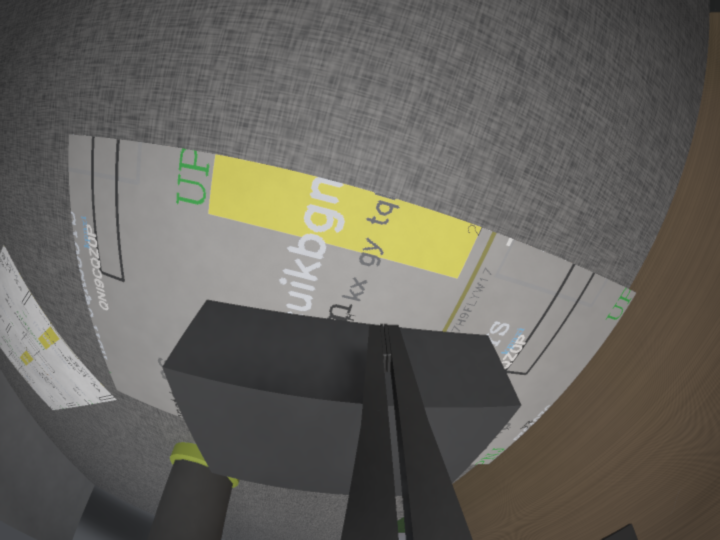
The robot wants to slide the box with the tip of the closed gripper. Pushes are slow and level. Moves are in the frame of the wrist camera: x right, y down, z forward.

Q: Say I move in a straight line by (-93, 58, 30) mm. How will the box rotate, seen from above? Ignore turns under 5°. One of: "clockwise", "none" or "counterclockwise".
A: counterclockwise

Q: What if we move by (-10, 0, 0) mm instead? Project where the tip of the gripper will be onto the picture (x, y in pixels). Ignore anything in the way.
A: (358, 332)

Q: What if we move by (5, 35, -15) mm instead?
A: (396, 427)

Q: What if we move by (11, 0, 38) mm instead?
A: (399, 316)

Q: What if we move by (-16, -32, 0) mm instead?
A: (343, 250)

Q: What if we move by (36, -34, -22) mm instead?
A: (493, 242)

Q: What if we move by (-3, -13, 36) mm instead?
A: (373, 293)

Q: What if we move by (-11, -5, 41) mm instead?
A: (356, 307)
